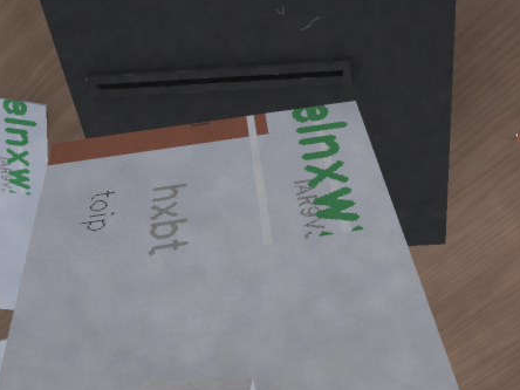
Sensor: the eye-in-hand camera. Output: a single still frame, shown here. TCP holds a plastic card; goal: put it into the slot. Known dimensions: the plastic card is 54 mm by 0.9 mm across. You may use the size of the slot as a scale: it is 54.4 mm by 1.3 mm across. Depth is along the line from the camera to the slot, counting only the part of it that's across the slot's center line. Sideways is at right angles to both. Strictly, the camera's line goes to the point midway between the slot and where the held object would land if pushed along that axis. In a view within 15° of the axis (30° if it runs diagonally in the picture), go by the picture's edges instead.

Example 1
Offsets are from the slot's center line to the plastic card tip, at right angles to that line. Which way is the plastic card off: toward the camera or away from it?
Toward the camera, 6.6 mm.

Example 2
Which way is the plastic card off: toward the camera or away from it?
Toward the camera, 6.6 mm.

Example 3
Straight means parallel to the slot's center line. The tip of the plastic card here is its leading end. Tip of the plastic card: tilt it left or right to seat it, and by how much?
Right by 11°

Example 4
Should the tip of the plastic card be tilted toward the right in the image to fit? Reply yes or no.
yes
